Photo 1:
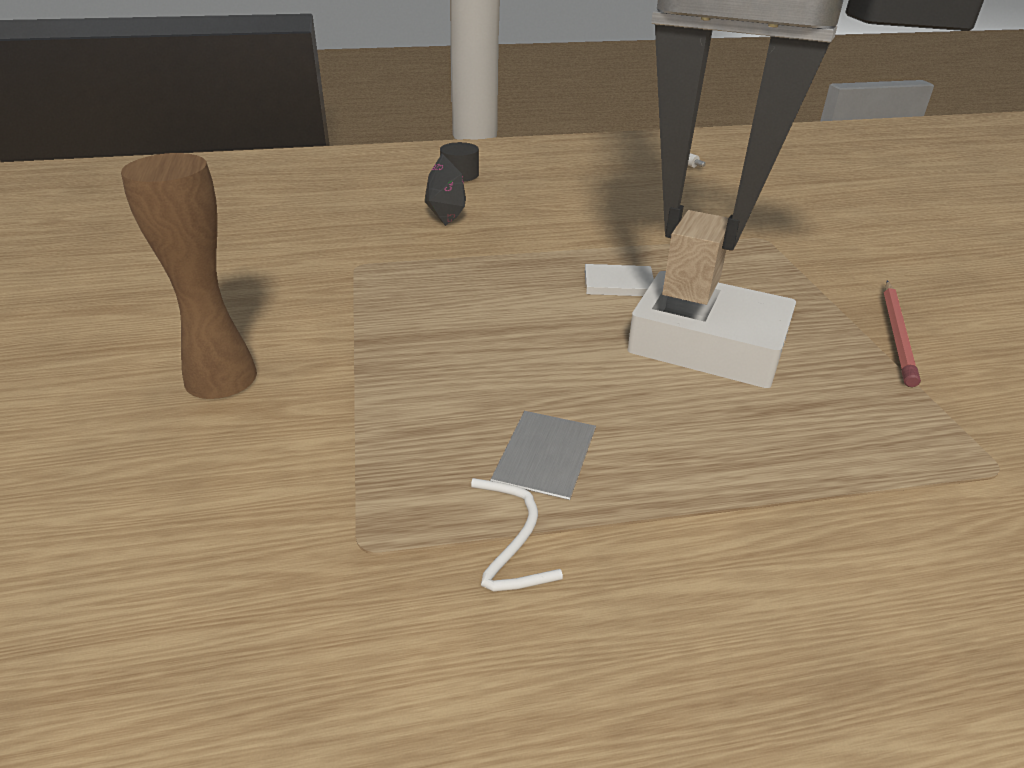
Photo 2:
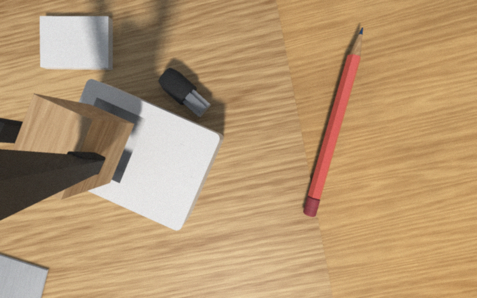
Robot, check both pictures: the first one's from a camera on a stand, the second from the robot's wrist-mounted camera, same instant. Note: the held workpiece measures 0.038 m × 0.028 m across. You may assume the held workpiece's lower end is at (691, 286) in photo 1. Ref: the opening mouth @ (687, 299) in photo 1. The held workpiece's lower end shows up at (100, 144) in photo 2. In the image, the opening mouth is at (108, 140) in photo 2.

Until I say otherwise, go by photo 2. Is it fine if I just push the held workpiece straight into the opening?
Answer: Yes. It's lined up and straight, so push it straight in.
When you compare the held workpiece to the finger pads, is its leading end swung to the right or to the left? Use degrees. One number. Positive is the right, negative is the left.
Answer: 0
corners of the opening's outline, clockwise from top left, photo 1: (670, 278), (720, 290), (705, 321), (651, 309)
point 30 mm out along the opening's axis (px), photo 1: (694, 257)
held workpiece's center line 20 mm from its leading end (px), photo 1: (697, 258)
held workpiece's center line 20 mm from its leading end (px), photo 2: (79, 145)
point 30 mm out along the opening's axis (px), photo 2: (77, 141)
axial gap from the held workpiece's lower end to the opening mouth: 10.5 mm
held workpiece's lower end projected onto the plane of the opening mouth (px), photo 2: (110, 143)
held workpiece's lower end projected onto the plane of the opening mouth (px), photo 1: (689, 300)
